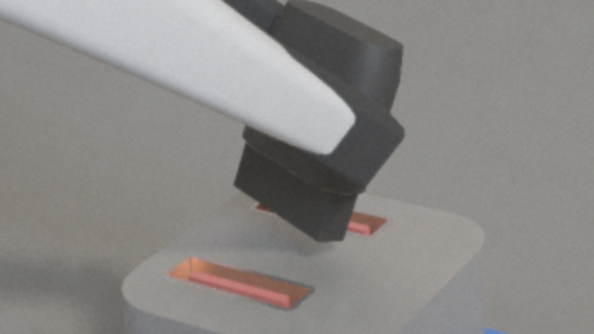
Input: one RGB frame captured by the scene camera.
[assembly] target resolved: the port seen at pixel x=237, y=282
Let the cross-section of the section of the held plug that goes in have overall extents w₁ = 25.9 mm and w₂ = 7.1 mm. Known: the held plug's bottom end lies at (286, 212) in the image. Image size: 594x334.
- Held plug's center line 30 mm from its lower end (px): (331, 65)
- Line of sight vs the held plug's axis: 71°
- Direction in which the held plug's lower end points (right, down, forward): [-0.27, 0.91, 0.33]
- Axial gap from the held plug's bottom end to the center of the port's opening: 5 mm
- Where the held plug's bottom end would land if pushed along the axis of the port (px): (288, 236)
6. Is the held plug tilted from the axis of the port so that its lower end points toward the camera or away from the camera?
Toward
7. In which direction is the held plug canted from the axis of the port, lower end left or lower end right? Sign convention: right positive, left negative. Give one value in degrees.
-19
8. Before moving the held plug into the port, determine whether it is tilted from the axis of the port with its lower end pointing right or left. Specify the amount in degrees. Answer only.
Left, 19°
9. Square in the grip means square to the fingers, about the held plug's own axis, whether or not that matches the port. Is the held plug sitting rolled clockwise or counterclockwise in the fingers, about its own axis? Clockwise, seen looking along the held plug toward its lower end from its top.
Counterclockwise
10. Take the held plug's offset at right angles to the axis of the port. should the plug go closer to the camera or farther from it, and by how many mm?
closer to the camera, 16 mm
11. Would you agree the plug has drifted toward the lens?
No
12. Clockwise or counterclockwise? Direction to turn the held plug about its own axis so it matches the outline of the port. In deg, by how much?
Counterclockwise, 18°
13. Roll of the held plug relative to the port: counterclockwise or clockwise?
Clockwise
